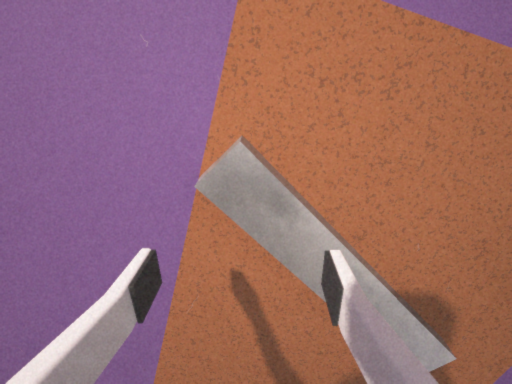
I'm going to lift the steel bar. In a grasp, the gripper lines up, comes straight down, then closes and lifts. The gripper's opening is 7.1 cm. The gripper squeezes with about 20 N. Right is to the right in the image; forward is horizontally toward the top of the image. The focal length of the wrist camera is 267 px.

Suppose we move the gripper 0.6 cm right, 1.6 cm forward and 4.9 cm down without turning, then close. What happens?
It swings in the fingers, since they grip too far from its center of mass.

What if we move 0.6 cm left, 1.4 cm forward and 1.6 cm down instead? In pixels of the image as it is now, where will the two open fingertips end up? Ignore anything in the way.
(155, 220) and (306, 220)

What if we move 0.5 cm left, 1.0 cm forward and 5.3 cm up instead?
(54, 375) and (349, 380)

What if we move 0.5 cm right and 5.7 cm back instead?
(184, 353) and (320, 355)

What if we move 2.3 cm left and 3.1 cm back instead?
(122, 315) and (268, 317)

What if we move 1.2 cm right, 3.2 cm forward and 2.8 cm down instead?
(194, 175) and (342, 175)

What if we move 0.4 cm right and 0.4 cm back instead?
(170, 273) and (331, 274)
